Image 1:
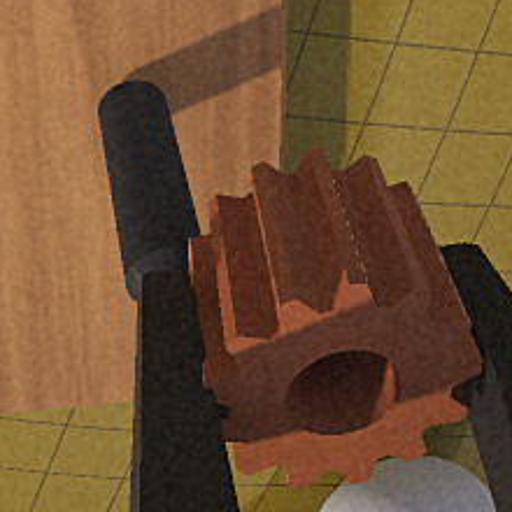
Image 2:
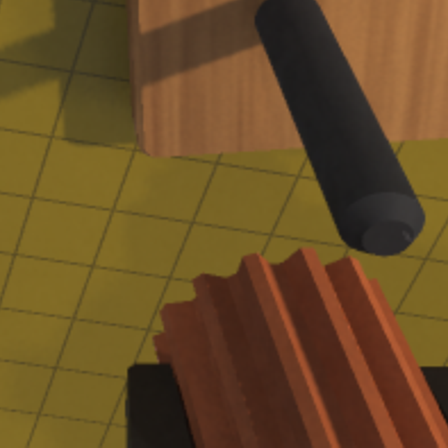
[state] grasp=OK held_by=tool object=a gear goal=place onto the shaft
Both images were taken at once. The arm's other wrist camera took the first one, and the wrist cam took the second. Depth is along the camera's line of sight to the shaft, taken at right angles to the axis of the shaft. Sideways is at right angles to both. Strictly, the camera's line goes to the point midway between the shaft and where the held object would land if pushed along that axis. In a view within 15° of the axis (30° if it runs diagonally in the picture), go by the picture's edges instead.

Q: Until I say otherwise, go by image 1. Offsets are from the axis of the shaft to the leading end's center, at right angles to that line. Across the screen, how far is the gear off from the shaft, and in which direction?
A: 14.4 mm to the right
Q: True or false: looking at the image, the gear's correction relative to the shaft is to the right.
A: False
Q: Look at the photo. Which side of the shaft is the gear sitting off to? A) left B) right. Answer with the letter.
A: B
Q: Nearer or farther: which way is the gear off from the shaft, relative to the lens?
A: Nearer
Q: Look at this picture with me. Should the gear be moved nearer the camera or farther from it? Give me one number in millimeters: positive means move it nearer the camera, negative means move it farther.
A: -3.3 mm
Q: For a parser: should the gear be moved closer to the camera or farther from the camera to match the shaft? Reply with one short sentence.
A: It should be moved farther from the camera.
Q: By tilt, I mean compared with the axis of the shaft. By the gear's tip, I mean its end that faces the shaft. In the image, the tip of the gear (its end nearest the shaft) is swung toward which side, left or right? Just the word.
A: right
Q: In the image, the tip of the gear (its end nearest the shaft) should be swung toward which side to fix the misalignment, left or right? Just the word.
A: left
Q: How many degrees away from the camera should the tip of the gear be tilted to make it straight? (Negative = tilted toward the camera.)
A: -7.4°
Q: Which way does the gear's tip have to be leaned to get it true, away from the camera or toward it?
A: Toward
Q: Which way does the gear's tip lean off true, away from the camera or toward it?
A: Away
